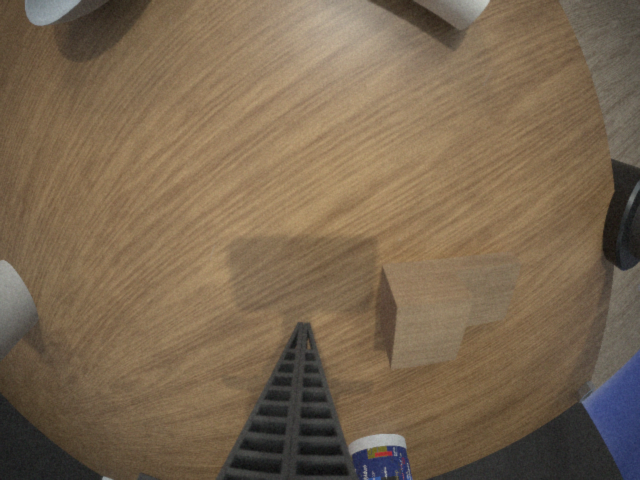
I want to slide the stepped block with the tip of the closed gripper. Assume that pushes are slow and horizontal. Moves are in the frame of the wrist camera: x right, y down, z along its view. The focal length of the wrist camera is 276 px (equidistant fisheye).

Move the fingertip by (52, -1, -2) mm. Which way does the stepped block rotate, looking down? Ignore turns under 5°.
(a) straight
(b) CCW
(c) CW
a
